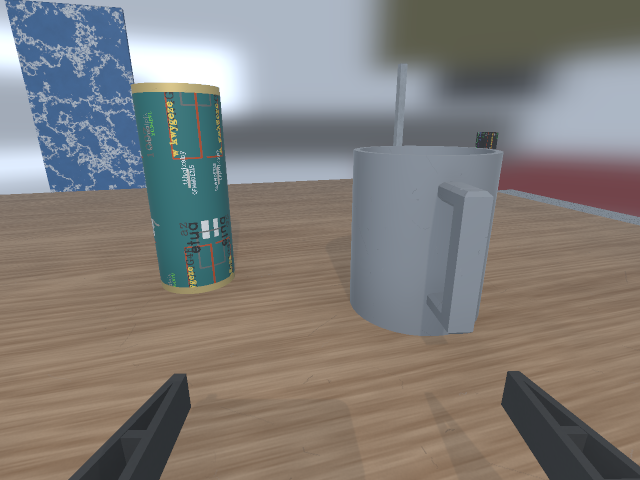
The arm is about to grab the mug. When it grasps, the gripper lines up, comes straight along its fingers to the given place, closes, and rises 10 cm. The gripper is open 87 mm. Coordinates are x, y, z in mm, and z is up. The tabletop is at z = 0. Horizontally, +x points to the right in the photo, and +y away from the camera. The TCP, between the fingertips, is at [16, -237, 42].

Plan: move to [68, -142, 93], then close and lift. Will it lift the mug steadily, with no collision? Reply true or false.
false

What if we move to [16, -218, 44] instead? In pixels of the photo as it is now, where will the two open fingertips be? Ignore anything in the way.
[208, 341] and [476, 339]

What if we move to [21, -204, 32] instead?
[236, 346] and [469, 344]
